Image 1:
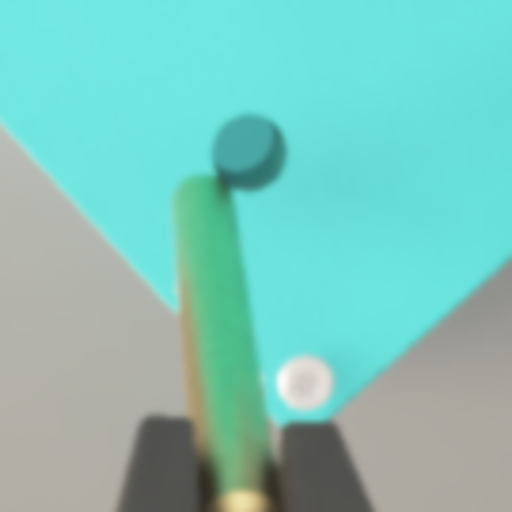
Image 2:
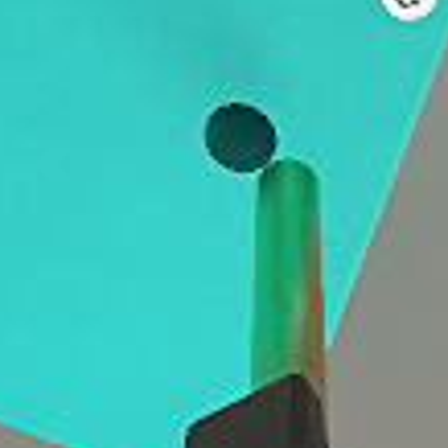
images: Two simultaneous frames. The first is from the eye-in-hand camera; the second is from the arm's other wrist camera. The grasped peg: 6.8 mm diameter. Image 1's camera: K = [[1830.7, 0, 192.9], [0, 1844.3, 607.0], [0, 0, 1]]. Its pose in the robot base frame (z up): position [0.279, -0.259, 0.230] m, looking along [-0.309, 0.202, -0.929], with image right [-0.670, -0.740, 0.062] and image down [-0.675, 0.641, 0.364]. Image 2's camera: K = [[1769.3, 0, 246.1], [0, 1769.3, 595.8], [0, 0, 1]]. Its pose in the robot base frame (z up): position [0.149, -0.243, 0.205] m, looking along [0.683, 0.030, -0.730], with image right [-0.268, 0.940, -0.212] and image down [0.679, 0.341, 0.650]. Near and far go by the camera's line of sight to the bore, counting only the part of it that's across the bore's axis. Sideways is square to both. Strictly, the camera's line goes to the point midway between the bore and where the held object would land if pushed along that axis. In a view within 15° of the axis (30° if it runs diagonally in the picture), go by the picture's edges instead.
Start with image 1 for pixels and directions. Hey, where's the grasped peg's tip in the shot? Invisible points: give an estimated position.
(202, 200)

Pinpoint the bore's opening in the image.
(249, 153)

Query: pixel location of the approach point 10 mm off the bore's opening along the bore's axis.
(258, 166)

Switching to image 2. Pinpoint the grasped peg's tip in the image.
(287, 185)

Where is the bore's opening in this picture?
(240, 138)

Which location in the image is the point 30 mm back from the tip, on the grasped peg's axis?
(288, 315)

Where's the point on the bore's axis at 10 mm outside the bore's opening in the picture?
(219, 182)

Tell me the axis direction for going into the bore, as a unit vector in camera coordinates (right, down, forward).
[0.21, -0.65, 0.73]

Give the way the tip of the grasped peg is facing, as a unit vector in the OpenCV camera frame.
[0.02, -0.59, 0.81]

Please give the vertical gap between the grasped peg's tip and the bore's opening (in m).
0.0050 m

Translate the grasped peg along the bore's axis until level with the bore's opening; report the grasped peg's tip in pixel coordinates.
(296, 163)

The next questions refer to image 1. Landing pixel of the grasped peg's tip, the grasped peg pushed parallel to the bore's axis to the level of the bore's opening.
(199, 193)

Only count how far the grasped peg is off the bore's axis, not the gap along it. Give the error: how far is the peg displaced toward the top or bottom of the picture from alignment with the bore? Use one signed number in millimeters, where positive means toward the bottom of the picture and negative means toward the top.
+4.1 mm

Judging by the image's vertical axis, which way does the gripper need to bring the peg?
Up

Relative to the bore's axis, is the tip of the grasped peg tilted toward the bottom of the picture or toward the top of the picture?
up

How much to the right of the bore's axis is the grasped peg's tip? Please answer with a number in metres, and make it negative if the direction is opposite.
-0.0053

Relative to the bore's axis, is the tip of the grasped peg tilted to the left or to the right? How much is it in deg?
right, 1°

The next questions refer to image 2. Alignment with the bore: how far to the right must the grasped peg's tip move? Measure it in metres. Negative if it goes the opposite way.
-0.0067

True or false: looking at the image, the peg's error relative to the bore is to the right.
True

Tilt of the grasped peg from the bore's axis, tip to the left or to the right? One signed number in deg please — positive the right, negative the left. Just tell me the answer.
-8
